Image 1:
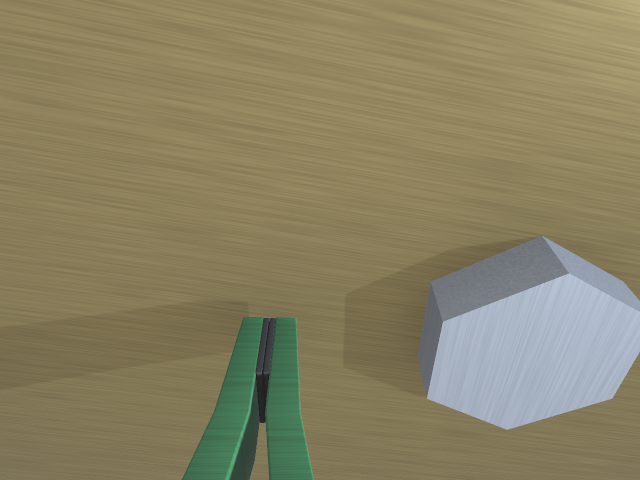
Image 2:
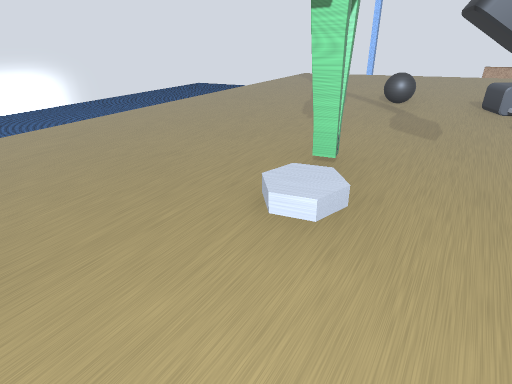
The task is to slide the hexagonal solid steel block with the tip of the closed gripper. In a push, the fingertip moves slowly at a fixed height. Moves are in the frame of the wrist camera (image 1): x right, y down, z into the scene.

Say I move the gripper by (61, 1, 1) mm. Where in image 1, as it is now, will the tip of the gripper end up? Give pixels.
(519, 347)

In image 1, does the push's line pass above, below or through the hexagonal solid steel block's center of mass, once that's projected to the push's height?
Through it

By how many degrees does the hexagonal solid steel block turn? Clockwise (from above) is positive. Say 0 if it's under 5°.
0

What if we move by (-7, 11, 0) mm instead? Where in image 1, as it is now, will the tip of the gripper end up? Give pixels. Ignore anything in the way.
(241, 389)
